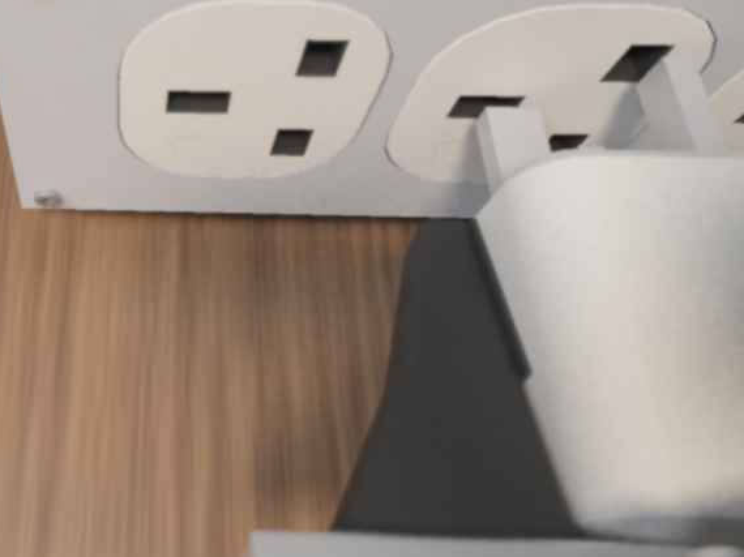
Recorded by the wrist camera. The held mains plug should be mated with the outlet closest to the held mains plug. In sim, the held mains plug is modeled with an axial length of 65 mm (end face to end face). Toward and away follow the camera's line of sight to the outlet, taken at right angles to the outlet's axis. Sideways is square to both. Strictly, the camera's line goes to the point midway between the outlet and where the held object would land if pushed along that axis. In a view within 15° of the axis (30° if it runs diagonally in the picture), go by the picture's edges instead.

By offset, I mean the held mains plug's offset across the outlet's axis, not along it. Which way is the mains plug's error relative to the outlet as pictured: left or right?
Right
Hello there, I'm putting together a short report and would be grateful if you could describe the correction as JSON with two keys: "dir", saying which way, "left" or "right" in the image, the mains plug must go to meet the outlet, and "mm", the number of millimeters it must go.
{"dir": "left", "mm": 2.7}
